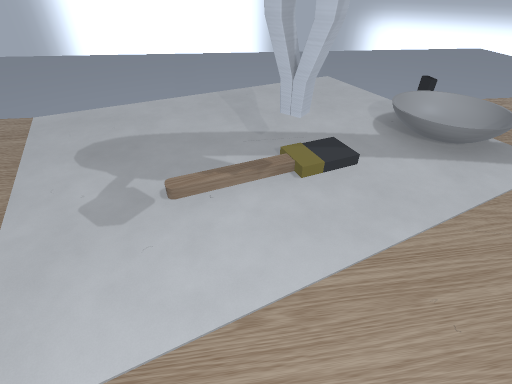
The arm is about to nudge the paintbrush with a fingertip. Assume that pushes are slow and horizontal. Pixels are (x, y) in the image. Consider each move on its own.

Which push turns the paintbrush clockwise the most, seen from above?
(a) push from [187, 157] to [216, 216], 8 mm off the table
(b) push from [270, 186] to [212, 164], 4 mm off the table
(b)

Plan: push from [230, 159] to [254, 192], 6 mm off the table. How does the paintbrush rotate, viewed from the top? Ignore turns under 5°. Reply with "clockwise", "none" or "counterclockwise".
counterclockwise

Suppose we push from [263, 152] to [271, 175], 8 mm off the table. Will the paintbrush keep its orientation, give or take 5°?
No.

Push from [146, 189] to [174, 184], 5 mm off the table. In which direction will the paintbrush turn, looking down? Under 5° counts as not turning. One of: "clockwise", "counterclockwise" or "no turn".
no turn

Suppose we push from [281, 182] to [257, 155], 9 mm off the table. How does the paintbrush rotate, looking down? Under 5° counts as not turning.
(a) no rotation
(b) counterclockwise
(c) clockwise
c

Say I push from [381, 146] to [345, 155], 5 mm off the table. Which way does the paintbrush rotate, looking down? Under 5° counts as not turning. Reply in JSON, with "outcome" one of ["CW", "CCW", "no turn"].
{"outcome": "no turn"}

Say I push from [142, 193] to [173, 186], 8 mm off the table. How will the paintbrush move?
It slides along with almost no turn.

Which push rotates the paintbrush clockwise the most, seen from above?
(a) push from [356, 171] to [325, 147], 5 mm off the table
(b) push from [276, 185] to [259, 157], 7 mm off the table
(b)
